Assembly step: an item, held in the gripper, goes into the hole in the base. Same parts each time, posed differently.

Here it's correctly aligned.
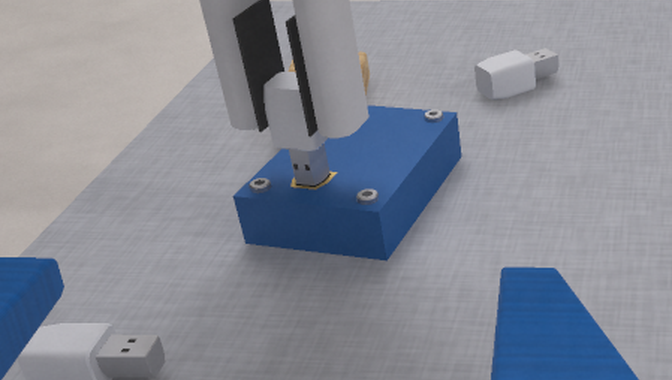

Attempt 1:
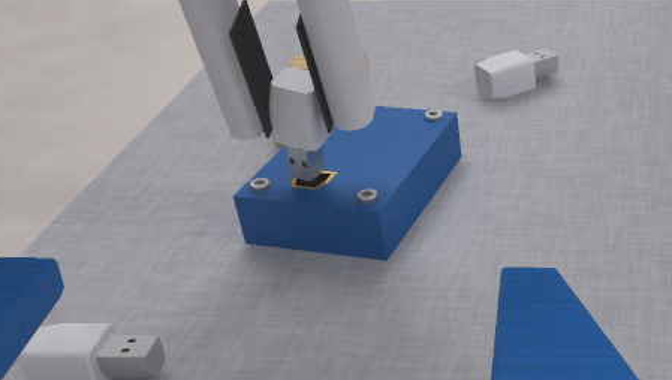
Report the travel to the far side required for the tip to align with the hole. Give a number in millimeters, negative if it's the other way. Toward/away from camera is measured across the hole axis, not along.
-0.8
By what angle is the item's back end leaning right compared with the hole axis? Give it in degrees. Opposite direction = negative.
+6
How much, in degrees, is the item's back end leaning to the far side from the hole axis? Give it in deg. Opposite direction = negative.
-9
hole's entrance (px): [311, 179]
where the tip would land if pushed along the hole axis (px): [306, 178]

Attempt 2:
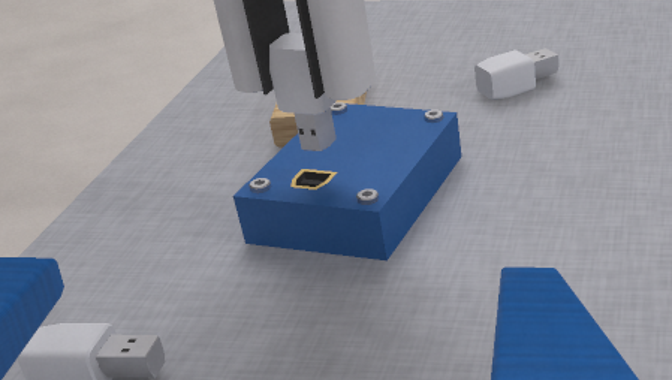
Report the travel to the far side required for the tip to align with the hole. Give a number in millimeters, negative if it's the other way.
+2.0
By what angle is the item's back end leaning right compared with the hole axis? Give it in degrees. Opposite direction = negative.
0
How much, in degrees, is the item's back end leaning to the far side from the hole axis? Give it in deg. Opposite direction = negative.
0
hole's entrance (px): [311, 179]
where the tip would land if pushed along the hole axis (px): [324, 180]

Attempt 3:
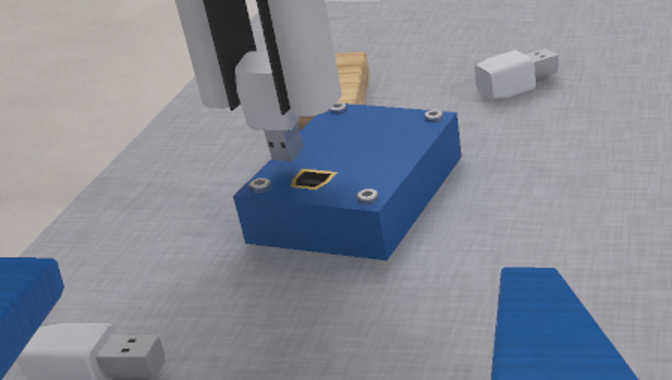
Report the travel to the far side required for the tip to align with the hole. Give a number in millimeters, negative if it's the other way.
-8.3
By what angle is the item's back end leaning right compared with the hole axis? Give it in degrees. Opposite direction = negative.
-2
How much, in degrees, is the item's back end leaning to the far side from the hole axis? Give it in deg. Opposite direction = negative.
-8
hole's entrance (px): [311, 179]
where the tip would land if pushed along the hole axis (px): [289, 169]

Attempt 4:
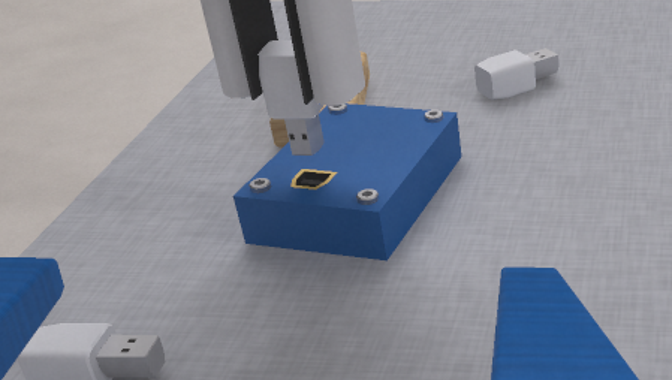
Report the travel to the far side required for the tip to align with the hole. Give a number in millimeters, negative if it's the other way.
-1.4
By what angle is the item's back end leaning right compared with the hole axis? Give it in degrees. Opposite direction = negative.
0
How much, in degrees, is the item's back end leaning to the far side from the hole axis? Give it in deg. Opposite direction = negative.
0
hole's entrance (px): [311, 179]
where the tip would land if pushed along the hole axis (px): [312, 177]

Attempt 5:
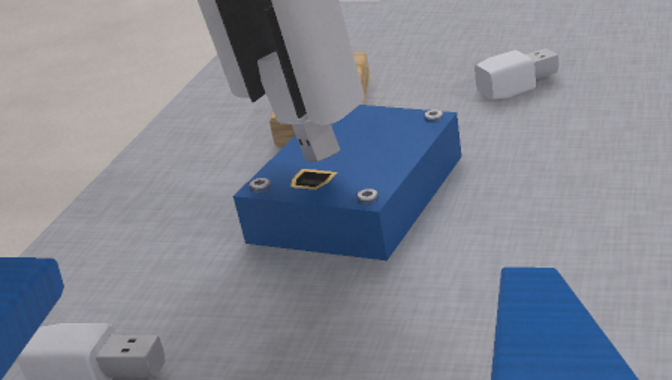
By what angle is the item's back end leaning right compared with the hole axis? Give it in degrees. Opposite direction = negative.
-10
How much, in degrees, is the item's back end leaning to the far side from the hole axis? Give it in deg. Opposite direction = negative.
+11
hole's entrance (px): [311, 179]
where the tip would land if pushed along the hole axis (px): [326, 178]

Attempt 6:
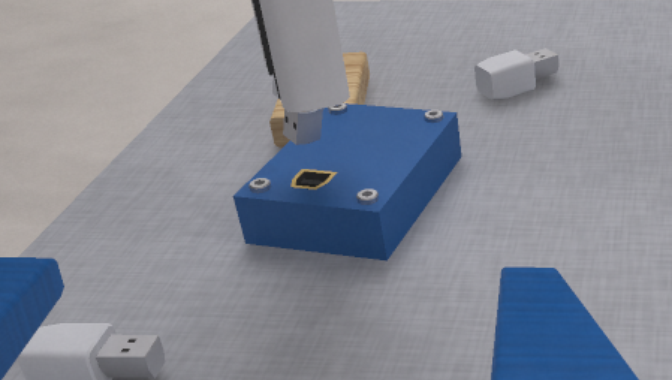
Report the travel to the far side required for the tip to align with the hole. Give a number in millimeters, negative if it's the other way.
-2.5
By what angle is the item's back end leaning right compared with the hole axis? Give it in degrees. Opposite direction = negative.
+13
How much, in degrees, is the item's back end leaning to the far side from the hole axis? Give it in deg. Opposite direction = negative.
-9
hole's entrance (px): [311, 179]
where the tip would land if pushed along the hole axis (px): [308, 175]

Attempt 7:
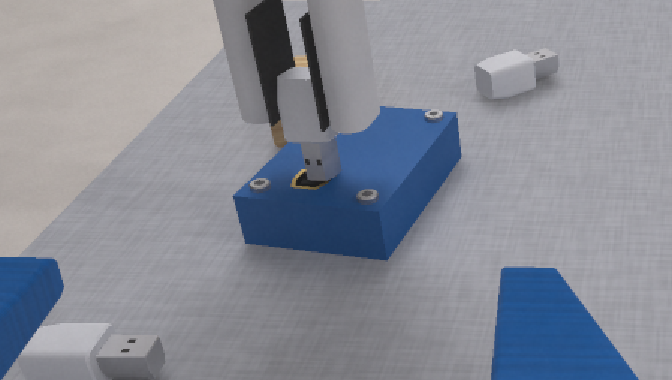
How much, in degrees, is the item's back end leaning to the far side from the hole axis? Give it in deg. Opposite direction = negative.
+6
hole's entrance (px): [311, 179]
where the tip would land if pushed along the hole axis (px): [323, 177]
